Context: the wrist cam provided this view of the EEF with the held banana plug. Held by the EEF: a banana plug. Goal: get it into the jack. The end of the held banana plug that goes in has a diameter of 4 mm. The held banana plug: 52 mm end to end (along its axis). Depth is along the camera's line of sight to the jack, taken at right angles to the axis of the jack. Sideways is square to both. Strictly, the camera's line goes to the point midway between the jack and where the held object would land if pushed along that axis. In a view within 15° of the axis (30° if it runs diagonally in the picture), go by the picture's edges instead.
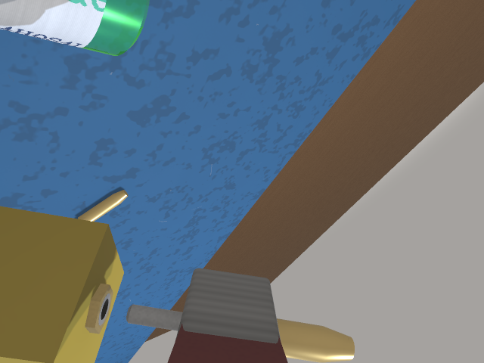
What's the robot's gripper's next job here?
It's lined up and straight, so push it straight in.
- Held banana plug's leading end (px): (128, 313)
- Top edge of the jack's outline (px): (107, 298)
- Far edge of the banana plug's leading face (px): (129, 313)
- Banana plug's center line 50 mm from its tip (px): (340, 346)
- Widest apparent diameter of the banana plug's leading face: 14 px
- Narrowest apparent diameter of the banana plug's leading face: 2 px
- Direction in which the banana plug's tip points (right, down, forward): [-0.98, -0.19, -0.08]
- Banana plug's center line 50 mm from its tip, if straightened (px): (342, 345)
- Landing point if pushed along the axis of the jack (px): (104, 309)
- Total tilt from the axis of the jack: 2 deg
